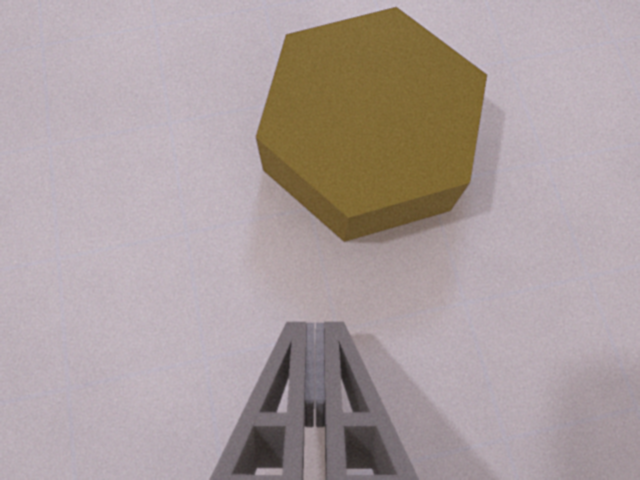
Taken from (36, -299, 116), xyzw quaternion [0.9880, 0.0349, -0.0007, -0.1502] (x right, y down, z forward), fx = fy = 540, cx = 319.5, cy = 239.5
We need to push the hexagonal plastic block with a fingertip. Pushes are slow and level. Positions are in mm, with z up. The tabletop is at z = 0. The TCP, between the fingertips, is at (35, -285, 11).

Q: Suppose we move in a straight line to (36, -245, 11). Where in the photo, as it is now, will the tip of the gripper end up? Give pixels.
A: (329, 149)

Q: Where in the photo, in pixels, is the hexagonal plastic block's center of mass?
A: (370, 124)

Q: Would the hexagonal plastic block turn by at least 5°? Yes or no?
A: Yes

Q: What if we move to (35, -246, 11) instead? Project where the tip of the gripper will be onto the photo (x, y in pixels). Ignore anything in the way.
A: (328, 153)

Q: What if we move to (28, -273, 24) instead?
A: (277, 250)
